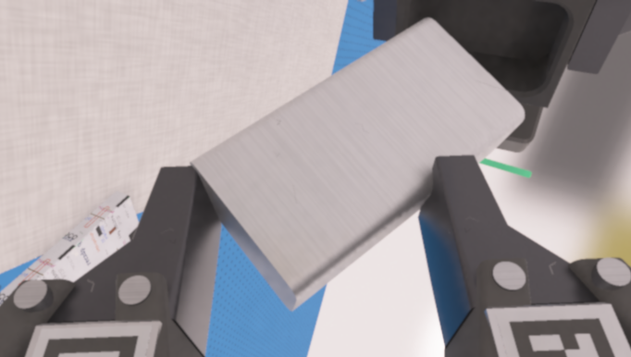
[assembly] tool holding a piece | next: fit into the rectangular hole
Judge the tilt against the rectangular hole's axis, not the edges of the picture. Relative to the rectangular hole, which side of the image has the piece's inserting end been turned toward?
Right
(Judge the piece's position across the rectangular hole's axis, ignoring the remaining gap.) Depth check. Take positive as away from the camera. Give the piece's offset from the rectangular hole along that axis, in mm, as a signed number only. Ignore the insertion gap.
+3
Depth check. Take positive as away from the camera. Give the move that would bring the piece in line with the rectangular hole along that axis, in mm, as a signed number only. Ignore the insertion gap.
-3
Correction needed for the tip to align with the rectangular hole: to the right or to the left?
right
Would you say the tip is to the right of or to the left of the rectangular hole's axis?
left
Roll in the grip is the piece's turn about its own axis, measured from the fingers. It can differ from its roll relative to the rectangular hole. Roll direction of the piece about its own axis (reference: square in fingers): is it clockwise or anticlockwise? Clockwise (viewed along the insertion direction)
clockwise
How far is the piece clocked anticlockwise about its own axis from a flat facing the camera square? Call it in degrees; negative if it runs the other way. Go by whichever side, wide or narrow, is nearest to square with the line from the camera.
16
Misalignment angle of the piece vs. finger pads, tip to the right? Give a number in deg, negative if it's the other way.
52
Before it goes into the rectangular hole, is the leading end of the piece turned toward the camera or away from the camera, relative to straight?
toward
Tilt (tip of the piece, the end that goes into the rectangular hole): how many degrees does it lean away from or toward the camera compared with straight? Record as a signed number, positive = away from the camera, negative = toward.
-3°
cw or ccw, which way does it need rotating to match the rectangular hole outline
ccw
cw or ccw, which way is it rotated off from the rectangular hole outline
cw
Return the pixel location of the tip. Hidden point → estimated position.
(456, 90)
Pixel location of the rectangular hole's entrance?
(477, 45)
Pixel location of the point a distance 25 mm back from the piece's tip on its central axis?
(379, 144)
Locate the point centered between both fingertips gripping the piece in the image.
(318, 194)
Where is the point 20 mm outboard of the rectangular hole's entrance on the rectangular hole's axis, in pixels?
(459, 97)
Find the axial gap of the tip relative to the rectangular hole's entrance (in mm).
14
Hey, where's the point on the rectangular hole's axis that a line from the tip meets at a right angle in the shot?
(465, 79)
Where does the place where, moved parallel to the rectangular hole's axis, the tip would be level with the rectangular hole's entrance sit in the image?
(468, 56)
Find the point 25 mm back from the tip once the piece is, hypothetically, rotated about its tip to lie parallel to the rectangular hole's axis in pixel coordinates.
(429, 166)
